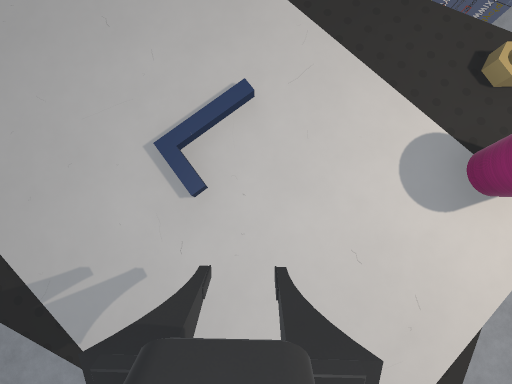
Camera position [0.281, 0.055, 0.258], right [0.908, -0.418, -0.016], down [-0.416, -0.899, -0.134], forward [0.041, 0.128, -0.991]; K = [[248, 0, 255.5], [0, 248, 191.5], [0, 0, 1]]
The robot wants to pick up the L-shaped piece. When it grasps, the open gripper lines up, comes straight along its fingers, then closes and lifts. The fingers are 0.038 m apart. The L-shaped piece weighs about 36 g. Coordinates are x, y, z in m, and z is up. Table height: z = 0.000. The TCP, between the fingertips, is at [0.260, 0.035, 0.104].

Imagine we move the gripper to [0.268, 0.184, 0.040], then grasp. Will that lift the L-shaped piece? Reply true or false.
false

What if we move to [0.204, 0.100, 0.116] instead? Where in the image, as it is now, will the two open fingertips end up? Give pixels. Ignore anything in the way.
[74, 209] and [139, 210]

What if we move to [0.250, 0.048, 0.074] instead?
[198, 252] and [250, 253]
